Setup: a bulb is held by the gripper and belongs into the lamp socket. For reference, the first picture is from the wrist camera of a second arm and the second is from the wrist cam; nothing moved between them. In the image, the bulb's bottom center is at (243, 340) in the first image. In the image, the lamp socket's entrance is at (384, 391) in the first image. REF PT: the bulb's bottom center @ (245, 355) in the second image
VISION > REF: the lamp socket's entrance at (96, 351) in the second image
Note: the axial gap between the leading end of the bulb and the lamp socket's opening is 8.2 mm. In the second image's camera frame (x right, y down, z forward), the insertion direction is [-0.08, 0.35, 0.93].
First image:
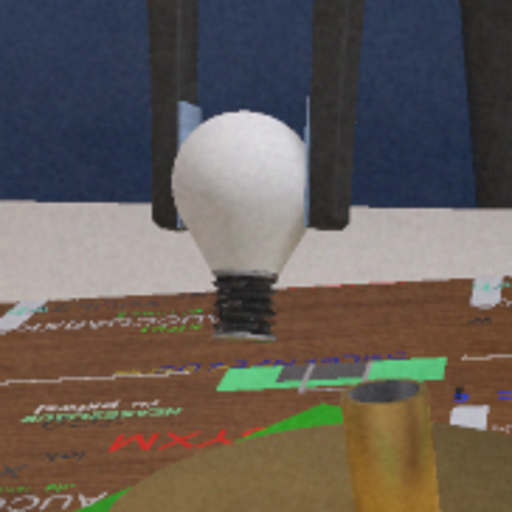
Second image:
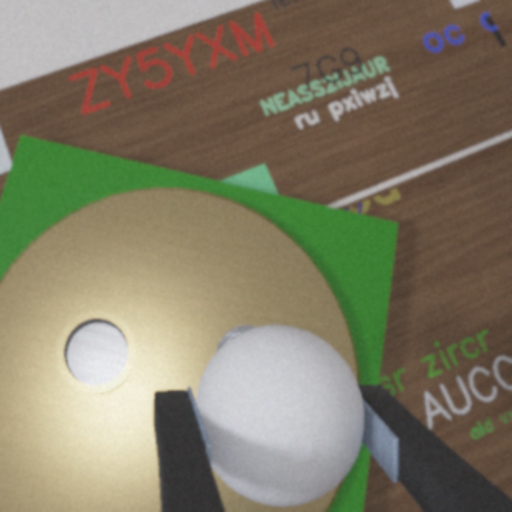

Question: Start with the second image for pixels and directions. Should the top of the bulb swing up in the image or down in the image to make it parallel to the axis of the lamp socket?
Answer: up
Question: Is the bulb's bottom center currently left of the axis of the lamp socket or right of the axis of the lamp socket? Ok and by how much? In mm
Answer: right, 32.7 mm
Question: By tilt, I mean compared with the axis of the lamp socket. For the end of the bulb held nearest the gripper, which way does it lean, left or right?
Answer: right
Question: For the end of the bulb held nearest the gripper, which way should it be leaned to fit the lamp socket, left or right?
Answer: left
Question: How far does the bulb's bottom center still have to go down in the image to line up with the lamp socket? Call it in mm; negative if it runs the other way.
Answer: -1.2
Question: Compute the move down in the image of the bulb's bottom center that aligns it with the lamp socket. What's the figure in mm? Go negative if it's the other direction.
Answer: -1.2
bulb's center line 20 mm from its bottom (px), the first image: (245, 243)
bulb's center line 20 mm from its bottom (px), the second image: (264, 388)
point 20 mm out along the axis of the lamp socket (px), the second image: (93, 346)
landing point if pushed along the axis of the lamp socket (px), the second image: (240, 357)
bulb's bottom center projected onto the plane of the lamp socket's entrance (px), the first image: (249, 378)
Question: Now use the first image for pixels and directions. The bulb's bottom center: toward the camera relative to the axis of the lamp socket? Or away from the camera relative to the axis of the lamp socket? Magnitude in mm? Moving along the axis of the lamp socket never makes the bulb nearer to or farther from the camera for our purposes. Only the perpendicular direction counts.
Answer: away, 18.5 mm
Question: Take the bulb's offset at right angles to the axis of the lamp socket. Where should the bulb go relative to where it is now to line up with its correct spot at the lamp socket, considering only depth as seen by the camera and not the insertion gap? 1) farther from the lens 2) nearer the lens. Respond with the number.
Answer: 2
